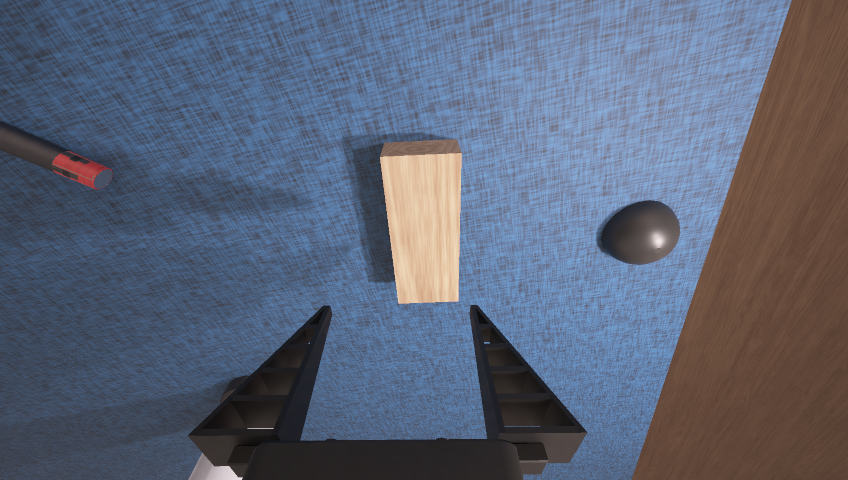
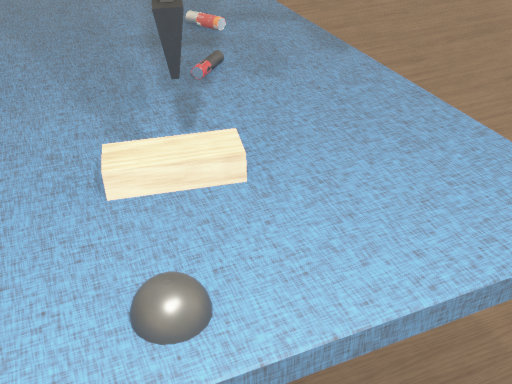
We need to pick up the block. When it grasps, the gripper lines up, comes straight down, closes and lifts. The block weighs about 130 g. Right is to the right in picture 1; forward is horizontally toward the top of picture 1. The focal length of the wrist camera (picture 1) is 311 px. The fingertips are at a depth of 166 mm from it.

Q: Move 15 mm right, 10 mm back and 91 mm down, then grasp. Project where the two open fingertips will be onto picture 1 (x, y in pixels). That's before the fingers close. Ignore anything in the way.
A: (379, 233) and (472, 233)

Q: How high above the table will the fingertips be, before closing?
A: 22 mm

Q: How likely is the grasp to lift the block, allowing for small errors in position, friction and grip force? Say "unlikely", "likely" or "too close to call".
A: likely
